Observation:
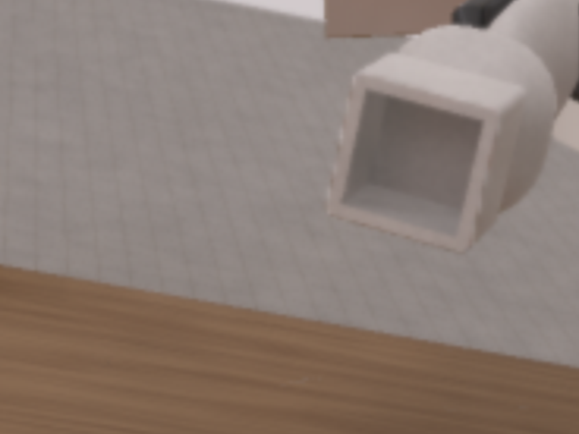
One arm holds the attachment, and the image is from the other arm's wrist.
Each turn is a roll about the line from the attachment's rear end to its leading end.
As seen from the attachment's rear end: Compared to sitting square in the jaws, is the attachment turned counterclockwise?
yes
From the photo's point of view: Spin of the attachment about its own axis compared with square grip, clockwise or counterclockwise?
clockwise
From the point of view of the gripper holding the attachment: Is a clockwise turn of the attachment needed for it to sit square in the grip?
yes
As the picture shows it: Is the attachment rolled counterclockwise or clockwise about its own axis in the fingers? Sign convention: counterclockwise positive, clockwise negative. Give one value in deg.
-16.3
